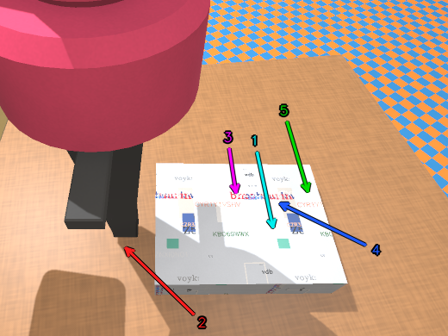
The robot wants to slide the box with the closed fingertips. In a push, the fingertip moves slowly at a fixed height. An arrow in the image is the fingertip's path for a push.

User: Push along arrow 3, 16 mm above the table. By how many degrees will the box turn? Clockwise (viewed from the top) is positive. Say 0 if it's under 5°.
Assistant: 0

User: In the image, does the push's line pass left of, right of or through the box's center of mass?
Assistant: Through it

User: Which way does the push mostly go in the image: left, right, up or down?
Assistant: down

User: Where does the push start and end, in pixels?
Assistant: From (229, 148) to (235, 192)
